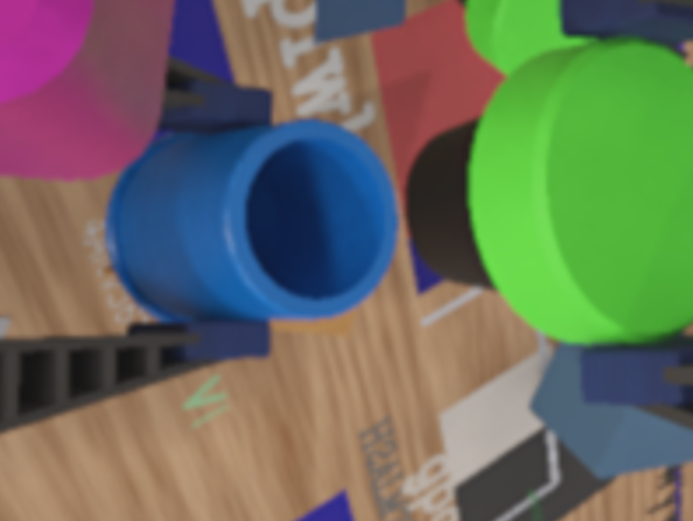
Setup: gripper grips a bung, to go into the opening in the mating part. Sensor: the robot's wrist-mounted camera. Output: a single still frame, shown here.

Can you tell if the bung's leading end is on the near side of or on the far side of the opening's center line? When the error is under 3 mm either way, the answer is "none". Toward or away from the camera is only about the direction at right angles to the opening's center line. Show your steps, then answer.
Leading end at x=468, y=206, opening at x=318, y=218
Gap along the axis ≈ 50.3 mm
Pushed straight in, it lands at x=241, y=228
Its miss has a component of 77.2 px to the near side
Scale that way ≈ 5.84 px/mm
Offset = 77.2 / 5.84 = 13.2 mm
So: Near side

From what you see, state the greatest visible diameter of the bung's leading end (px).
159 px

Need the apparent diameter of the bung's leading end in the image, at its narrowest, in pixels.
123 px

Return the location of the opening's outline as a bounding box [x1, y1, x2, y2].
[244, 137, 384, 299]

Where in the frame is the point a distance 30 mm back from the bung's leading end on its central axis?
x=646, y=188

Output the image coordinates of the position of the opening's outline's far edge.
x=384, y=211

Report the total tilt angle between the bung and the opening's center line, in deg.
0°
